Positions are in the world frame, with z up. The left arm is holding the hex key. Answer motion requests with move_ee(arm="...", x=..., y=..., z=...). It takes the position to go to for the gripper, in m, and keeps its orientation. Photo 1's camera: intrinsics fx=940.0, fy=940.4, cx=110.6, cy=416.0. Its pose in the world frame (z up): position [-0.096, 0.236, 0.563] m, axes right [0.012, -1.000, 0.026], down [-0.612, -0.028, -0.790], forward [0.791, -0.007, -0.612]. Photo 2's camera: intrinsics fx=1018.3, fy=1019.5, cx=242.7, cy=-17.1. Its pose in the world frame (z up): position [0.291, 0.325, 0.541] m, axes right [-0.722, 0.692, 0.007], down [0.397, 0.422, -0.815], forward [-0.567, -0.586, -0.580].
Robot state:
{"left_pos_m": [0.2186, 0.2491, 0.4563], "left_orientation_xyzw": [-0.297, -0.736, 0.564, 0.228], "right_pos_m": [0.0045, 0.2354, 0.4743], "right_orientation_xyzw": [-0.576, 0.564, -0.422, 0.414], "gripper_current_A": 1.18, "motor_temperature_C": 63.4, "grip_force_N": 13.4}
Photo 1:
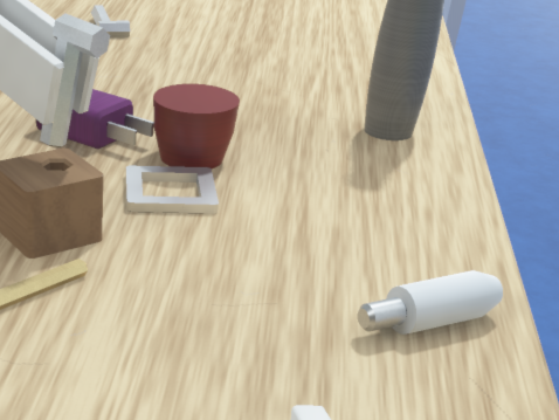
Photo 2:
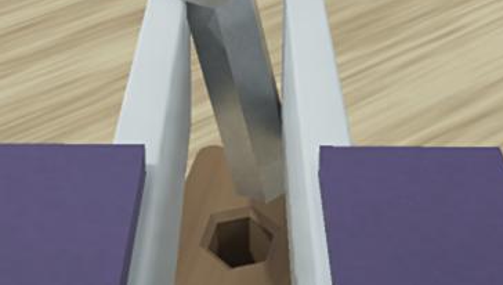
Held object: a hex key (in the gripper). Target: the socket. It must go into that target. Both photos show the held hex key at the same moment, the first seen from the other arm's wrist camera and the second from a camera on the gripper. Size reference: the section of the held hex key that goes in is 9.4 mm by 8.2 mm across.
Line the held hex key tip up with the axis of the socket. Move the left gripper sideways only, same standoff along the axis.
move_ee(arm="left", x=0.2225, y=0.2481, z=0.4563)
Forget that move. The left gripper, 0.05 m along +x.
move_ee(arm="left", x=0.2686, y=0.2491, z=0.4563)
